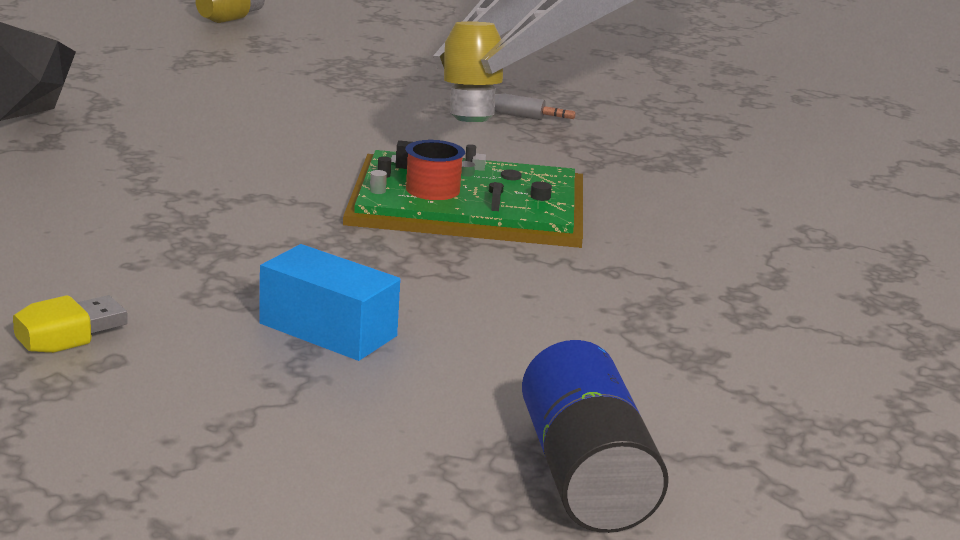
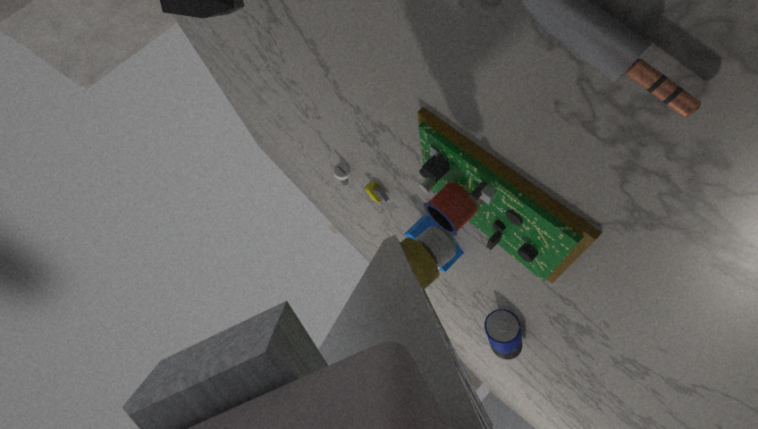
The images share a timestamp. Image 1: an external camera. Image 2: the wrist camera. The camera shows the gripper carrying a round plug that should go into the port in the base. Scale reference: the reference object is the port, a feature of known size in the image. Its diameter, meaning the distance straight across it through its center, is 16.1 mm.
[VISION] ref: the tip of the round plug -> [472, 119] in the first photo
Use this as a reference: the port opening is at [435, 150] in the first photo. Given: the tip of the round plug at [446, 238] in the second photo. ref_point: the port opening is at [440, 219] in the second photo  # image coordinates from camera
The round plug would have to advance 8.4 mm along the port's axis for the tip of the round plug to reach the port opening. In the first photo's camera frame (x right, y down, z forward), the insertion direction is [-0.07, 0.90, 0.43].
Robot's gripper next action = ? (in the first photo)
Tilt the round plug's rear end 2.6° right and 10.3° closer to the camera, pivoting on its tip. Move the round plug 12.3 mm left and 11.6 mm closer to the camera. Then guide it straight in.
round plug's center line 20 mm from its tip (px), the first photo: [473, 63]
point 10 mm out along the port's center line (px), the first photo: [437, 123]
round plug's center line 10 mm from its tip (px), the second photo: [428, 252]
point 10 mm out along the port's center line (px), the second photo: [425, 233]
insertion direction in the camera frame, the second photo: [0.72, -0.68, 0.17]
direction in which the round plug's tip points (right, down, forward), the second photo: [0.77, -0.56, 0.30]
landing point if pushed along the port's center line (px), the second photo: [459, 224]
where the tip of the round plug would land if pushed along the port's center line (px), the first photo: [470, 141]

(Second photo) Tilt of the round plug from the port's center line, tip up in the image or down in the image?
down

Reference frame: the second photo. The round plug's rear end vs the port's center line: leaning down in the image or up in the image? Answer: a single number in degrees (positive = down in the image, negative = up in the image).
-5.8

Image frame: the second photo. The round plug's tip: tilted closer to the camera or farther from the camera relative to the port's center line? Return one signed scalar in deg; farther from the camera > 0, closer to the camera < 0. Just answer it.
8.9

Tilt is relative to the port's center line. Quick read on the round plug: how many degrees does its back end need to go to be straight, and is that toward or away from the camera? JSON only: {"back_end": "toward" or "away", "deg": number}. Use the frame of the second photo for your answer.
{"back_end": "away", "deg": 8.9}
